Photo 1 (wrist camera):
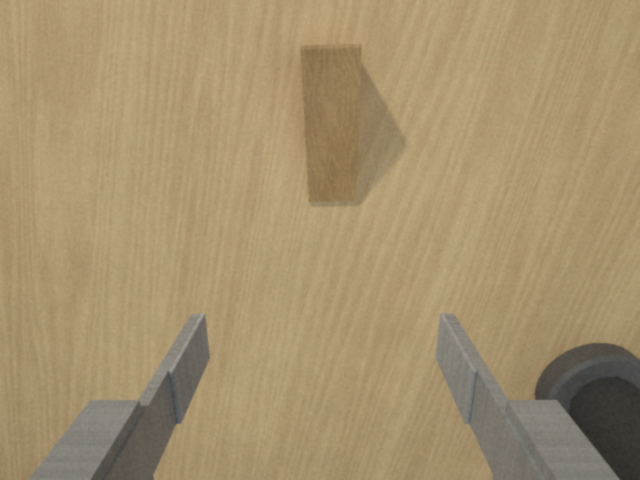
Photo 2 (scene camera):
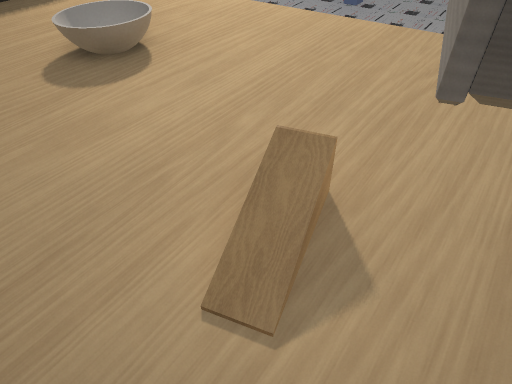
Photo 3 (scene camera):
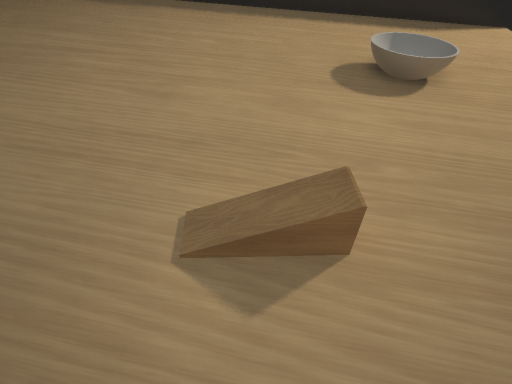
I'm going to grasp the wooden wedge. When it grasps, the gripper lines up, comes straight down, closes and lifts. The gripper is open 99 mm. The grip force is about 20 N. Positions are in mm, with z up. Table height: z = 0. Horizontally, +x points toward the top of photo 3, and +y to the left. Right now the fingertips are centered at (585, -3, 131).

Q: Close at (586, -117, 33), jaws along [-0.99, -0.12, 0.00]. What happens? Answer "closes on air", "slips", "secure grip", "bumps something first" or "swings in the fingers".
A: secure grip
